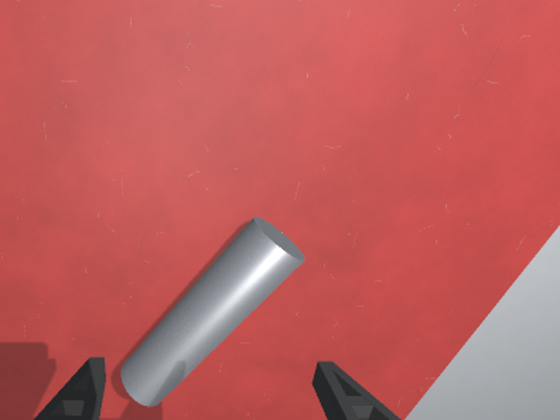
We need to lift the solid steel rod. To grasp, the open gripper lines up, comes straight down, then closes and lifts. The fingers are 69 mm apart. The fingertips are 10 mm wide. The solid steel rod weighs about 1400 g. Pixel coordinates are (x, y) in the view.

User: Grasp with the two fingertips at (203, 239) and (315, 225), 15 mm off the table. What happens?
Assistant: It slips out as the fingers close.
